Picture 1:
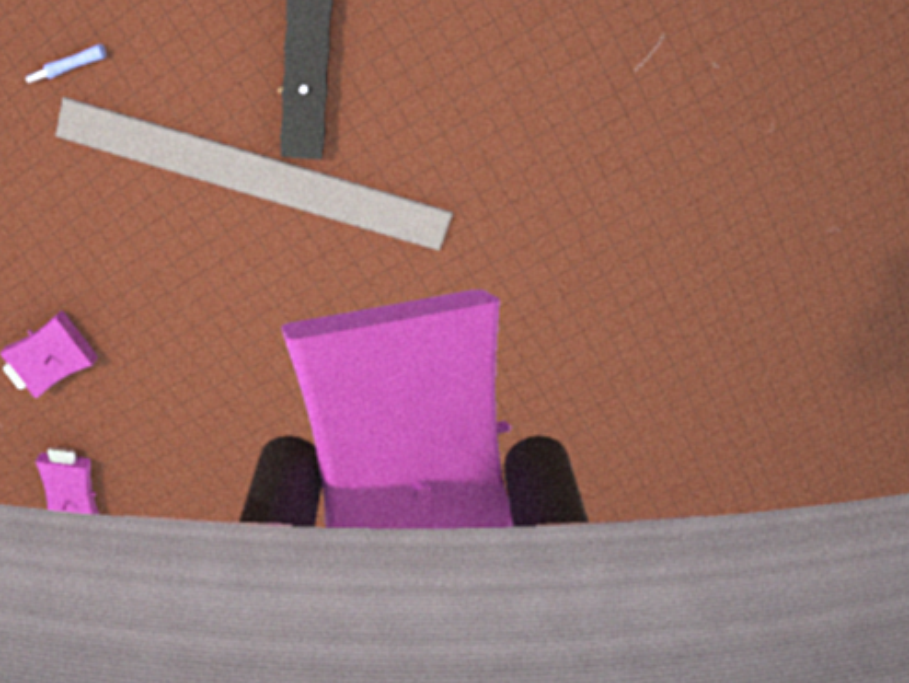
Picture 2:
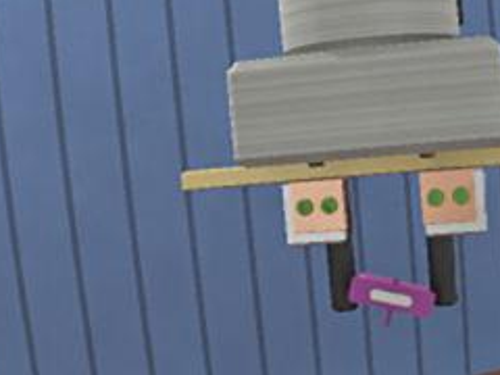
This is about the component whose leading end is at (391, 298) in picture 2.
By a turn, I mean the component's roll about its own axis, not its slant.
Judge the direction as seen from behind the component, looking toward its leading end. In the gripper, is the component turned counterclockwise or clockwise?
counterclockwise
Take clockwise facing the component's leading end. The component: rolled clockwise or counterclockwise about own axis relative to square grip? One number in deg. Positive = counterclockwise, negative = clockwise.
-16
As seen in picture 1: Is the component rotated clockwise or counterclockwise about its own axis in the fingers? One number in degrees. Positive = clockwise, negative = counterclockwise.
-16
